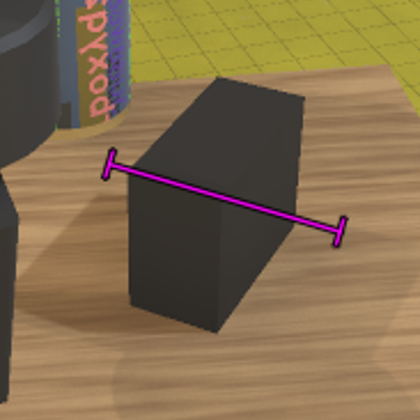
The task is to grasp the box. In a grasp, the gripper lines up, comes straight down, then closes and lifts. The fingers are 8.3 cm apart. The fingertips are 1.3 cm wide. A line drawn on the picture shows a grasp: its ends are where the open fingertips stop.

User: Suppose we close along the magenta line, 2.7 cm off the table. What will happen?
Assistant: It's held firmly, and lifts cleanly.
